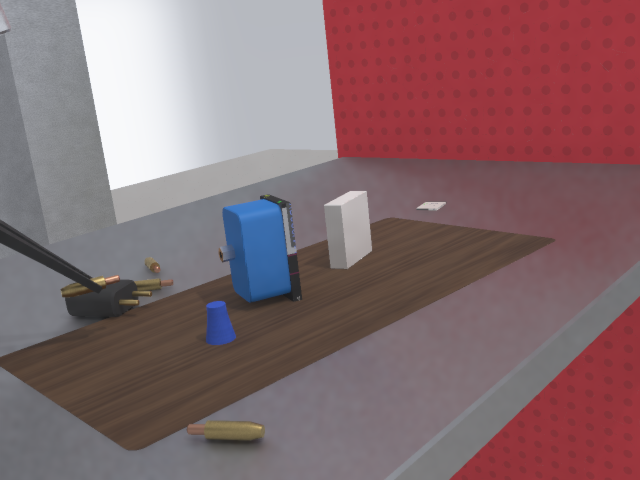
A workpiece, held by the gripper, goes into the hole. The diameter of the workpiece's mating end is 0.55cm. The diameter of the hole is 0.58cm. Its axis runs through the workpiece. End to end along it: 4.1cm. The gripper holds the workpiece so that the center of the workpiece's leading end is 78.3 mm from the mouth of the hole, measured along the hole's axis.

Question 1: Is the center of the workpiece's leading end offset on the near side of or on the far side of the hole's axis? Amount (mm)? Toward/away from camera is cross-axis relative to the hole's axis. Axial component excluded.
Hard to tell from this view: somewhere between 7.0 mm to the near side and 5.0 mm to the far side. A closer look or another angle would help.
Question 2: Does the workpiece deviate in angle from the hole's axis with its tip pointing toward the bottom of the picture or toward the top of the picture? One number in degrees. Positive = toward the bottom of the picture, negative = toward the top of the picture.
-2
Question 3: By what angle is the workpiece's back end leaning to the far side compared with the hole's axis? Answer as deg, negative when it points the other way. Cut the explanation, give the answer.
-1
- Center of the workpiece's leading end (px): (119, 278)
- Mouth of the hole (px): (220, 254)
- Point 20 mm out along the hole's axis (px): (195, 260)
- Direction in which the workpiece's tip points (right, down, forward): [0.88, -0.24, 0.42]
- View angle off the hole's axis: 74°
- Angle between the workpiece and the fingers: 46°
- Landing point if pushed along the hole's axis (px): (221, 254)
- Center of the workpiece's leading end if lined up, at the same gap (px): (119, 278)
